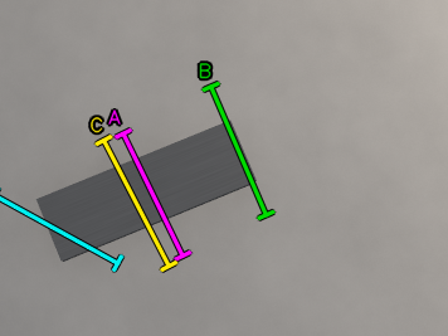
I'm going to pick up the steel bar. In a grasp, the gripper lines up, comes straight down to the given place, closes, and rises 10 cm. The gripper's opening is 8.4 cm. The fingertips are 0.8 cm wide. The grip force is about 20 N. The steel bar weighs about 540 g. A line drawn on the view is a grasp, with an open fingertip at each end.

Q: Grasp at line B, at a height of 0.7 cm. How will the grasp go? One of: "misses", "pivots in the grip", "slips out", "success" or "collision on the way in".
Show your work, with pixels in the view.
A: Open fingertips: (210, 86) and (266, 215)
Way in: clear.
The fingers overlap it by 0.7 cm from their tips.
Width at the pads: 3.8 cm
Once gripped, the pads press on it head-on.
Weight: about 540 g
Center of mass: (146, 191), 6.0 cm horizontally from the middle of where it's gripped
That's more twist than the pads can resist.
Answer: pivots in the grip
